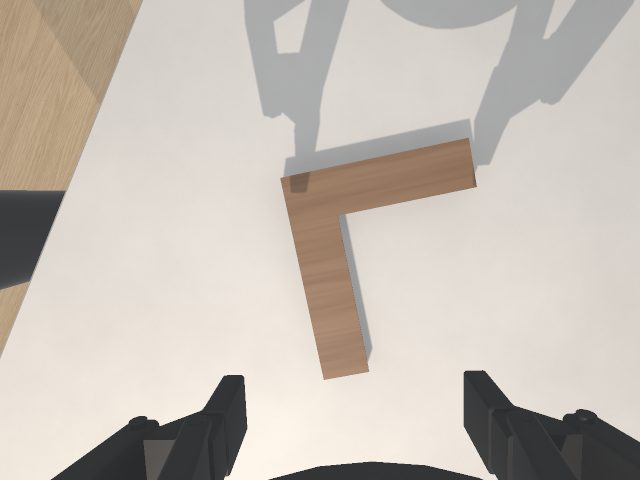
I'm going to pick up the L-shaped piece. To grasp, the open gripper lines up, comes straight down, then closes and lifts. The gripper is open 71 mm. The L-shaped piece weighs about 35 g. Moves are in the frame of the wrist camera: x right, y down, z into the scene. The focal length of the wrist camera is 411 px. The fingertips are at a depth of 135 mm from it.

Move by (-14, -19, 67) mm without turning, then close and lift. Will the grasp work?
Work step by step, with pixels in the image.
Open fingertips: (242, 309) and (386, 306)
Their height above the table: 32 mm
Way in: clear.
Between the pads: nothing. They close 20 mm short of it.
Answer: No

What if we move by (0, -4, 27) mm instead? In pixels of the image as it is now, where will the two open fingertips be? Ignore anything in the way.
(258, 365) and (438, 362)

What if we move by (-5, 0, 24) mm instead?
(244, 379) and (428, 375)

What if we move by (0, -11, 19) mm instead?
(255, 352) and (445, 348)

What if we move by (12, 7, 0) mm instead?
(281, 422) and (499, 419)
